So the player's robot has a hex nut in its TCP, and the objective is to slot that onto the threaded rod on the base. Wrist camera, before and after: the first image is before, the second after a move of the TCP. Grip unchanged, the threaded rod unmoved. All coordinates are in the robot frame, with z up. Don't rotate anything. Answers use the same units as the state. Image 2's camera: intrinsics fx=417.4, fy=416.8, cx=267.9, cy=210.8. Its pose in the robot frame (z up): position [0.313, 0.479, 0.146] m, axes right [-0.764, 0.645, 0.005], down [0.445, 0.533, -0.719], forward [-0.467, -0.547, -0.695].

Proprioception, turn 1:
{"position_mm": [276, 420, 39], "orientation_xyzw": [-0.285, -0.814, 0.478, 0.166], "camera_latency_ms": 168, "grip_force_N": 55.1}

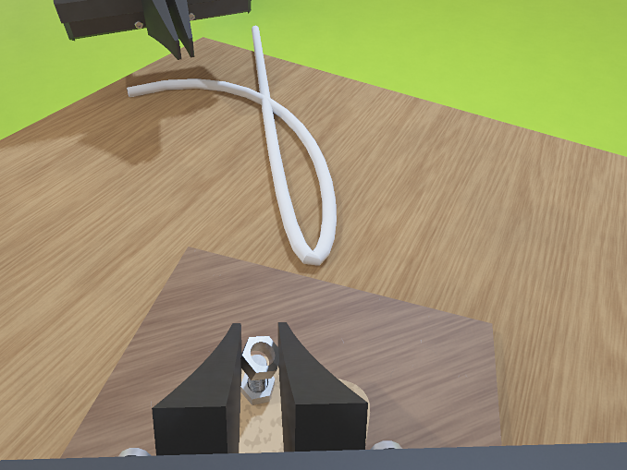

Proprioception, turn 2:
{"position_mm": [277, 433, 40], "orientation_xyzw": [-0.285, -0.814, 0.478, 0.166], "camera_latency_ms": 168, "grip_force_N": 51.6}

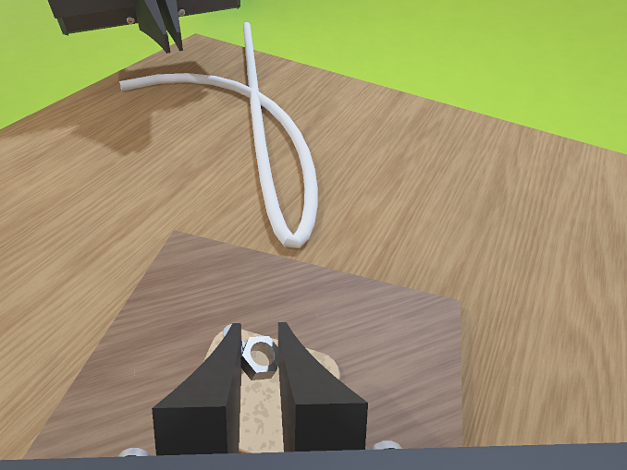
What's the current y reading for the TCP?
433 mm

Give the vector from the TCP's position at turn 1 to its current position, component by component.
[1, 13, 1]
